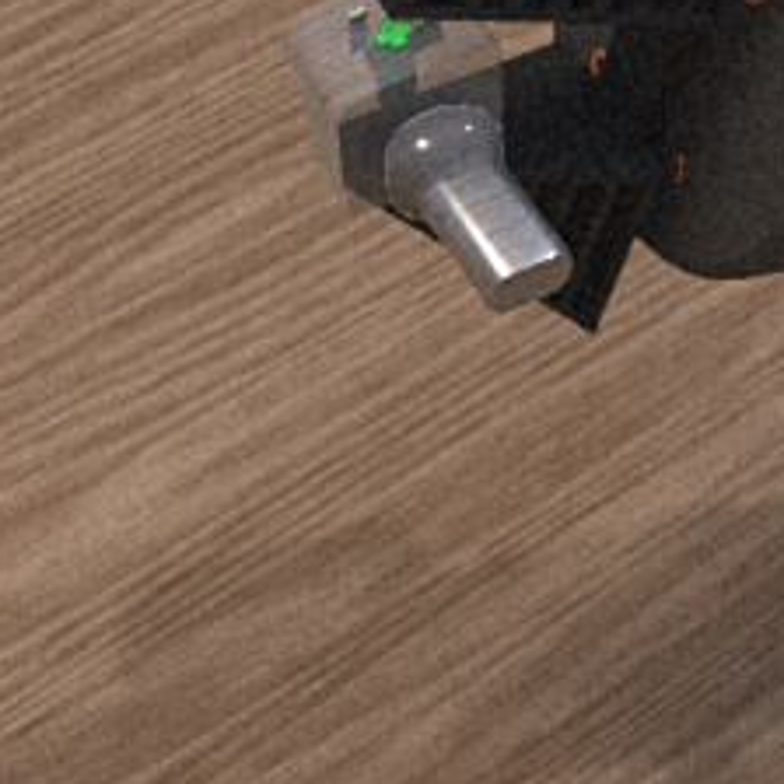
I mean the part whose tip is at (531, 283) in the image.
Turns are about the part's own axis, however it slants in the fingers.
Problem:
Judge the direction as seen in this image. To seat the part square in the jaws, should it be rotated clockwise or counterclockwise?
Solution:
Clockwise
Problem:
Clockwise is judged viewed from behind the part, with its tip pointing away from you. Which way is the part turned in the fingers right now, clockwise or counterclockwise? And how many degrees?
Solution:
17 degrees clockwise
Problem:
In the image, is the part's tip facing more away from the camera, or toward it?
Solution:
Toward
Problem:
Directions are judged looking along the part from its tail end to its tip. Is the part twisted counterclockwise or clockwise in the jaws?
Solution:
Clockwise
